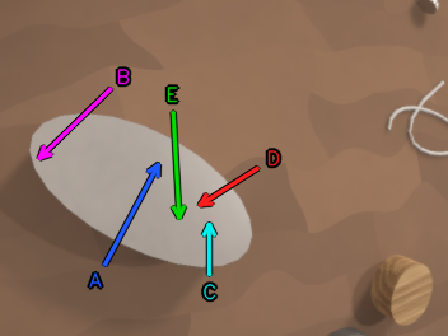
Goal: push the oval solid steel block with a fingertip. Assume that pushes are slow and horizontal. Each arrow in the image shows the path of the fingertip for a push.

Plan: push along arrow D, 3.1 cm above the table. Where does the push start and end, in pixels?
From [257, 168] to [200, 204]

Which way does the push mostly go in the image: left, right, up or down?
left

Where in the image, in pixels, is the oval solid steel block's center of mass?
[143, 189]

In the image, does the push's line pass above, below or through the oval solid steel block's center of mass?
Below it

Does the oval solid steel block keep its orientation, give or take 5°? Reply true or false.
false
